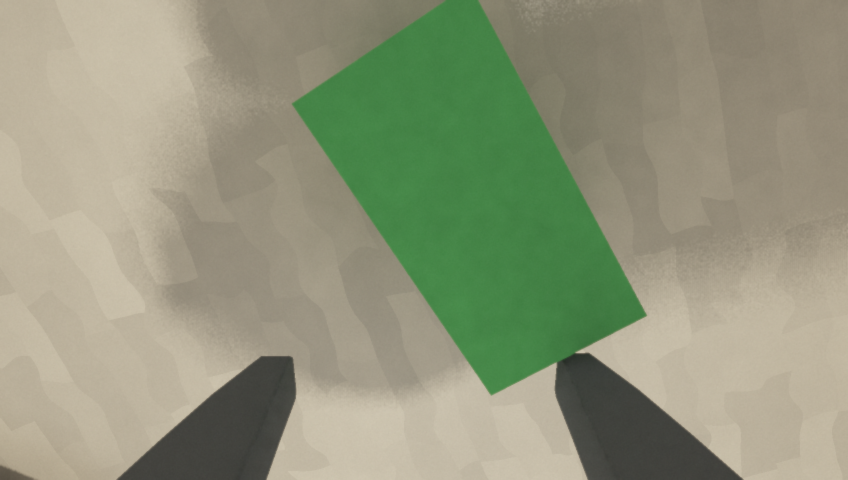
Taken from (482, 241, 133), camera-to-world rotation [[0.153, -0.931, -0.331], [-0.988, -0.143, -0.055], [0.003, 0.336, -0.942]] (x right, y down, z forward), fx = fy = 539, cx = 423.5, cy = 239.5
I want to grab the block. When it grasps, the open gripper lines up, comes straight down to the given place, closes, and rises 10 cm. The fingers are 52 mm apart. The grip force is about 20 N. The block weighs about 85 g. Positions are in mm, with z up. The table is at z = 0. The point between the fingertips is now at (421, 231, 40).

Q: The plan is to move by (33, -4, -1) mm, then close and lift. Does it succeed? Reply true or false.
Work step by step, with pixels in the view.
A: Open fingertips: (334, 223) and (620, 220)
Their height above the table: 39 mm
Way in: clear.
The fingers overlap it by 7 mm from their tips.
Width at the pads: 42 mm
Once gripped, the pads press on it about 15° from head-on.
Weight: about 85 g
Center of mass: (470, 184), 4 mm horizontally from the middle of where it's gripped
The pads can hold that.
Answer: true

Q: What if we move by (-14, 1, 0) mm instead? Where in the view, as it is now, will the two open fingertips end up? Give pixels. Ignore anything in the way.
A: (284, 429) and (534, 427)

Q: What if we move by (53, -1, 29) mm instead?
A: (286, 131) and (731, 127)

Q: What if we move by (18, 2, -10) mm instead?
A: (300, 272) and (553, 269)

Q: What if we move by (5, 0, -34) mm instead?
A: (325, 282) and (529, 279)

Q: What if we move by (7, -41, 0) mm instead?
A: (502, 371) and (764, 369)
